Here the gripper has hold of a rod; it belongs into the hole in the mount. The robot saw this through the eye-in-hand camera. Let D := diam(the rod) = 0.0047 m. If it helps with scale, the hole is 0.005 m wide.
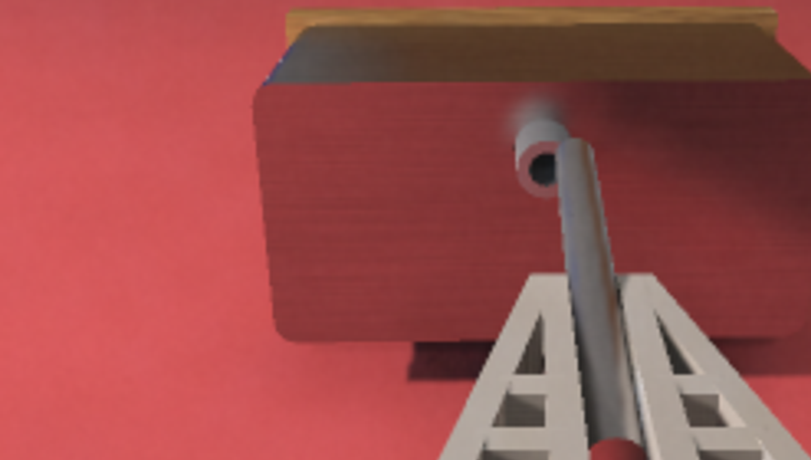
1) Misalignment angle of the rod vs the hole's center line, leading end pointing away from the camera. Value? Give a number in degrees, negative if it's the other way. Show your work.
If it were straight, the rod would be seen about 20° from end-on
It's seen about 23° from end-on
Its tail end leans 23 - 20 = 3° farther from the camera, so its leading end points closer to the camera
Answer: -3
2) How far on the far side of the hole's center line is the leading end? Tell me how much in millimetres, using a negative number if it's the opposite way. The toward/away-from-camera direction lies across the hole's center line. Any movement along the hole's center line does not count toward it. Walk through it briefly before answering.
Leading end at (574, 155), hole at (547, 169)
Gap along the axis ≈ 14.8 mm
Pushed straight in, it lands at (566, 119)
Its miss has a component of 45.8 px closer to the camera
Scale that way ≈ 6.89 px/mm
Offset = 45.8 / 6.89 = 6.6 mm
Answer: -6.6
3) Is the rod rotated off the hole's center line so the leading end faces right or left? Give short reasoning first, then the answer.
Leading end at (574, 155)
50 mm back along its center line: (606, 397)
If it were straight, that would be at (624, 369)
The difference has a component of 22.3 px left
At about 12.7 px/mm, that's 22.3 / 12.7 = 1.8 mm
Its tail end leans asin(1.8 / 50) = 2° that way, so its leading end points right
Answer: Right
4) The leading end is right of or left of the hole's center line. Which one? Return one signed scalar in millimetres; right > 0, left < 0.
3.9
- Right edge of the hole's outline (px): (564, 166)
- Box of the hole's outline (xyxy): [529, 152, 564, 186]
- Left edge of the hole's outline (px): (529, 173)
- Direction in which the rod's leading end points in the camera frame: [0.00, -0.43, 0.90]
